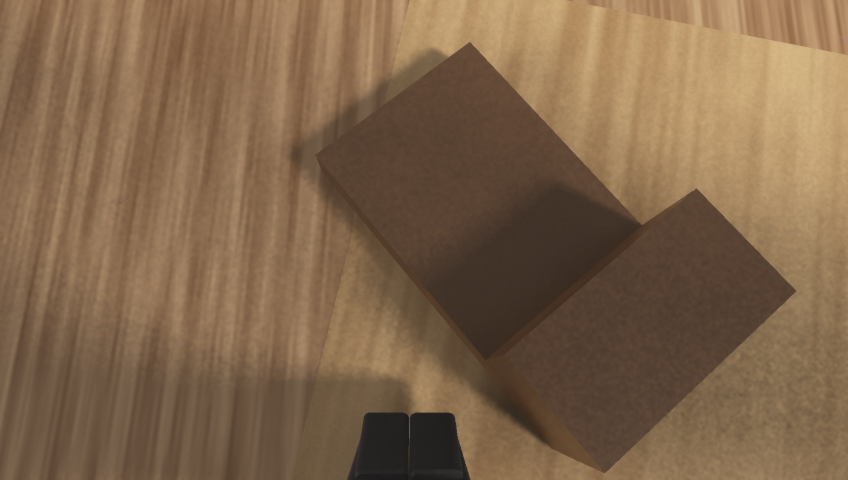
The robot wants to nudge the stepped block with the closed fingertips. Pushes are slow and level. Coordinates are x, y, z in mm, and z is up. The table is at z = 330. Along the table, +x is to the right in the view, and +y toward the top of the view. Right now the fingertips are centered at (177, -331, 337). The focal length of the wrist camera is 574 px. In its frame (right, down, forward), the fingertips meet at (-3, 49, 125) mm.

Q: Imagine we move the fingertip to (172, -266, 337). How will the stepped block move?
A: It slides, and turns clockwise by about 25° (seen from above).

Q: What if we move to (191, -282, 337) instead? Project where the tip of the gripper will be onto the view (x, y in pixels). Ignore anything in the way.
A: (470, 246)
